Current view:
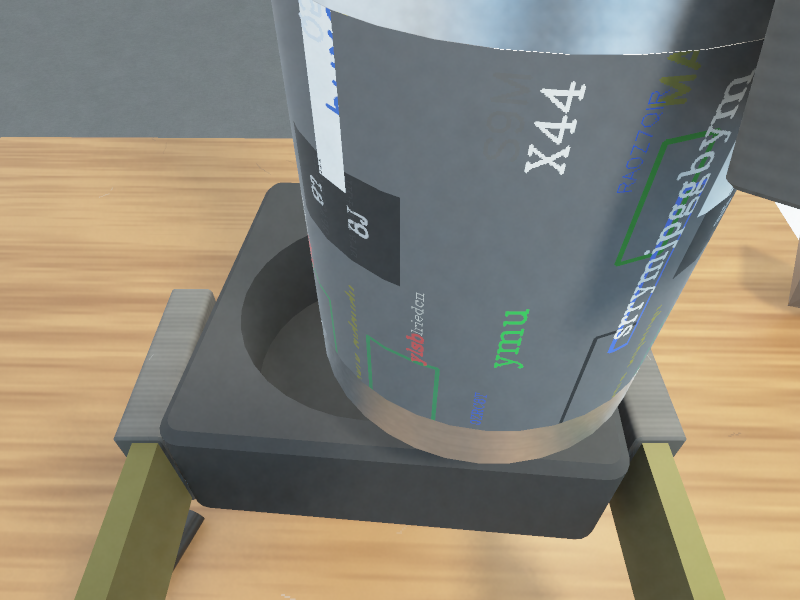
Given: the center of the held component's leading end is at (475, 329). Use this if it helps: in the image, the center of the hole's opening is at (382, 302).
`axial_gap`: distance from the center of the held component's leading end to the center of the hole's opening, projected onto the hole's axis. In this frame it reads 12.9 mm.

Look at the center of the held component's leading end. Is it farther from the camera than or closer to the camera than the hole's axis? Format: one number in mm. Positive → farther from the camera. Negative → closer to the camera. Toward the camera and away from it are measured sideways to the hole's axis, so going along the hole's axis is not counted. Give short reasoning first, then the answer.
Leading end at (475, 329), hole at (382, 302)
Gap along the axis ≈ 12.9 mm
Pushed straight in, it lands at (468, 375)
Its miss has a component of 68.5 px closer to the camera
Scale that way ≈ 3.66 px/mm
Offset = 68.5 / 3.66 = 18.7 mm
=> -18.7

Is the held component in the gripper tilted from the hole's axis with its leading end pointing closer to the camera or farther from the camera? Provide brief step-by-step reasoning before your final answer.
If it were straight, the held component would be seen about 43° from end-on
It's seen about 40° from end-on
Its tail end leans 43 - 40 = 3° closer to the camera, so its leading end points farther from the camera
=> Farther

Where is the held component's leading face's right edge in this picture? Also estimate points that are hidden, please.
(614, 336)

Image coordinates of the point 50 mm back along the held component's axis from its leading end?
(521, 37)

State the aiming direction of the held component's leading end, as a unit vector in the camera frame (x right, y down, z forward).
[0.00, 0.68, 0.74]

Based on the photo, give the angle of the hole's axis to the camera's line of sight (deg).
45°

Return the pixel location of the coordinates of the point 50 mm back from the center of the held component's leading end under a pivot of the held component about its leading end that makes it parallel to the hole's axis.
(518, 28)
